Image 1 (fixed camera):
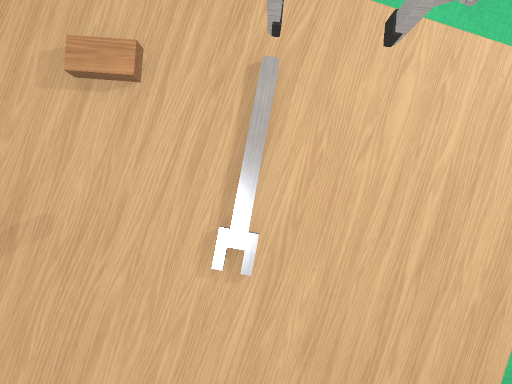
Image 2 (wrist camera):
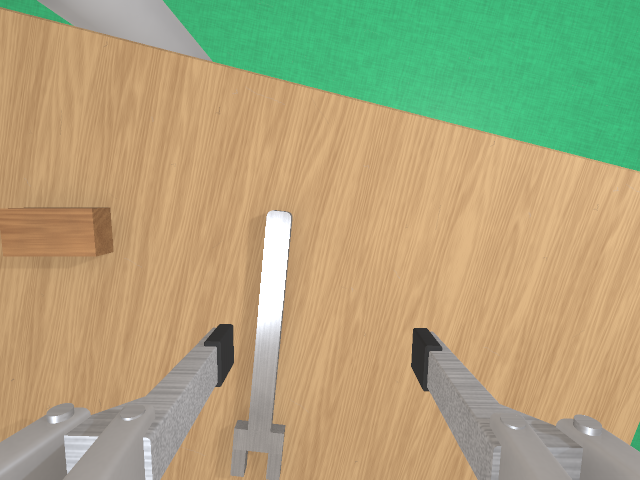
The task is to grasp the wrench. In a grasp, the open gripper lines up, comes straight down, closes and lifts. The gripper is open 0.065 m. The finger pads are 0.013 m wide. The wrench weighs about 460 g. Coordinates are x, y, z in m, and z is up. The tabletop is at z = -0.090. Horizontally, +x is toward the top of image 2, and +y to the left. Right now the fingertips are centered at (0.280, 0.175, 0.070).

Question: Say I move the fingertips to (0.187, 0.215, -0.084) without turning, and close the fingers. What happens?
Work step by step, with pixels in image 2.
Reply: Open fingertips: (239, 371) and (315, 373)
Their height above the table: 0.006 m
Way in: clear.
The fingers overlap it by 0.005 m from their tips.
Width at the pads: 0.019 m
Once gripped, the pads press on it head-on.
Weight: about 460 g
Center of mass: (266, 360), 0.010 m horizontally from the middle of where it's gripped
The pads can hold that.
Answer: It's held firmly, and lifts cleanly.

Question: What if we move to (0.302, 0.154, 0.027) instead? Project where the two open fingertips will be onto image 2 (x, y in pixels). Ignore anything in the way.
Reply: (300, 264) and (435, 267)

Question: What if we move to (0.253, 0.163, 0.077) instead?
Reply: (265, 428) and (450, 433)

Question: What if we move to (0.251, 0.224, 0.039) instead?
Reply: (150, 376) and (289, 379)

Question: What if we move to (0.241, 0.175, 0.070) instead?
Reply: (237, 443) and (408, 447)
